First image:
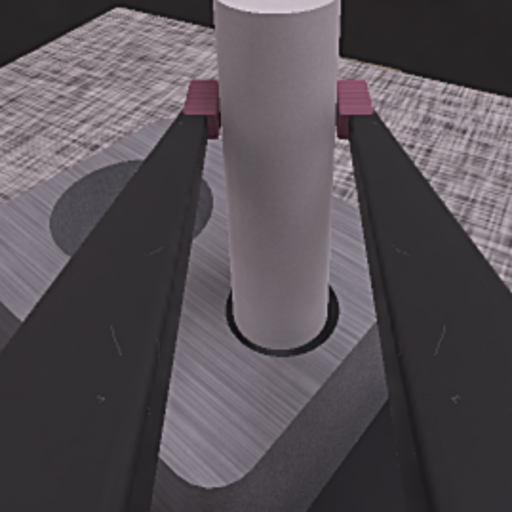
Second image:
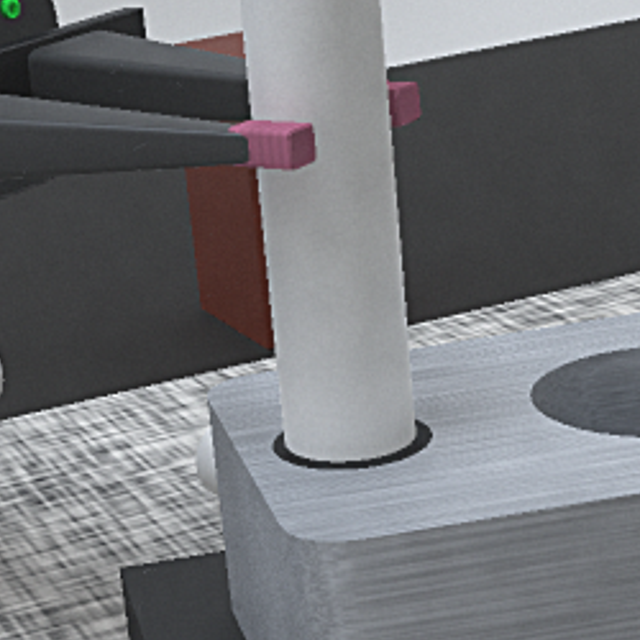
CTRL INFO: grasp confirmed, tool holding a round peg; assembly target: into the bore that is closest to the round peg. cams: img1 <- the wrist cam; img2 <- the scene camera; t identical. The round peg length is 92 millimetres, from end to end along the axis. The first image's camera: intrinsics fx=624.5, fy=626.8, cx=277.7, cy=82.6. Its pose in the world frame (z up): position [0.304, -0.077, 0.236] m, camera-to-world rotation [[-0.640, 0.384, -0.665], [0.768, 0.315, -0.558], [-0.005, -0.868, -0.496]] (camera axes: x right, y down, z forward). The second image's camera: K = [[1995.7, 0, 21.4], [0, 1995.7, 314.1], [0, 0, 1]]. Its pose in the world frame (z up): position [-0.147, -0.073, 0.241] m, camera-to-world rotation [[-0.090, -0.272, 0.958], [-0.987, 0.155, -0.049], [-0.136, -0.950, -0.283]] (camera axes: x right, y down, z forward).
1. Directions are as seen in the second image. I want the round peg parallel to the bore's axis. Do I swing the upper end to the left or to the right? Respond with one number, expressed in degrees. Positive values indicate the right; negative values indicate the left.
0
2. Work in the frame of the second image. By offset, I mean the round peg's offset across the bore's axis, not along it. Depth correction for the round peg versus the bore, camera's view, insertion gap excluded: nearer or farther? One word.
nearer
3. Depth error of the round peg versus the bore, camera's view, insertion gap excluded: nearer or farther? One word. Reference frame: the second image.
farther
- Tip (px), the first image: (280, 309)
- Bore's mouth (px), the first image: (282, 307)
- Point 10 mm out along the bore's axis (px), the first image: (282, 280)
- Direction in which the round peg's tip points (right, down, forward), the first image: [0.01, 0.87, 0.50]
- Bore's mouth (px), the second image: (351, 439)
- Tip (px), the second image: (350, 437)
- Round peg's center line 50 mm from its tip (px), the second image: (327, 189)
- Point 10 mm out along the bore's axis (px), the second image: (347, 391)
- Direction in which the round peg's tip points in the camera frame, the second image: [0.13, 0.95, 0.28]
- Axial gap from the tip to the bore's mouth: 0.0002 m
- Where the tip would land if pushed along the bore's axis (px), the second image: (350, 438)
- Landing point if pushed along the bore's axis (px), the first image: (280, 309)
